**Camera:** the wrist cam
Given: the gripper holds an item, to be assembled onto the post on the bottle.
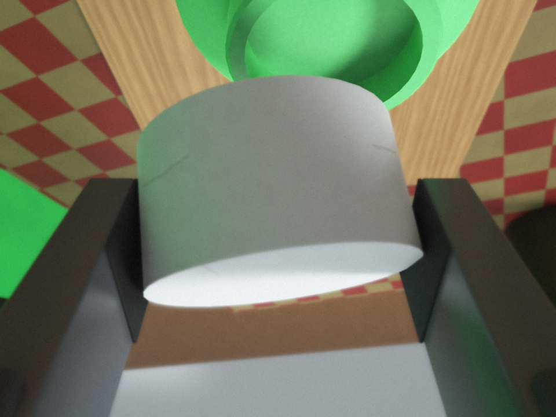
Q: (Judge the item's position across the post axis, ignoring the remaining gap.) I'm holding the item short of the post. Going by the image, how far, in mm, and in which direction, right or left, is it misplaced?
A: 14.7 mm, left

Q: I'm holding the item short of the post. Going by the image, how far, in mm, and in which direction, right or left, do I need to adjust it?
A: 14.7 mm, right

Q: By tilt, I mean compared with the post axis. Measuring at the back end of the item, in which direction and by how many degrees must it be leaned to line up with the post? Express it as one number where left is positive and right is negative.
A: +7.3°

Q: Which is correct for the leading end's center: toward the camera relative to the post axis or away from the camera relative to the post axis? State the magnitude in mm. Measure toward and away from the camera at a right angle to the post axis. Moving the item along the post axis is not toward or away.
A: 4.3 mm away

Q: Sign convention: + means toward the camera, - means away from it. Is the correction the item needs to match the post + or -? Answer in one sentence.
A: The correction is +.

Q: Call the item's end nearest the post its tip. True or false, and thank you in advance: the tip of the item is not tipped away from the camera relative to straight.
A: True
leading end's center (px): (265, 148)
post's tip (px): (332, 60)
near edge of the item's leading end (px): (255, 76)
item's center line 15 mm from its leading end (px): (275, 216)
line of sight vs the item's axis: 64.1 degrees
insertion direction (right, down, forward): [0.00, -0.87, 0.50]
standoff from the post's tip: 19.8 mm
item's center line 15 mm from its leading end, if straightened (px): (264, 211)
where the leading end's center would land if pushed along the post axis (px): (266, 78)
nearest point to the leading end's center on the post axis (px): (338, 131)
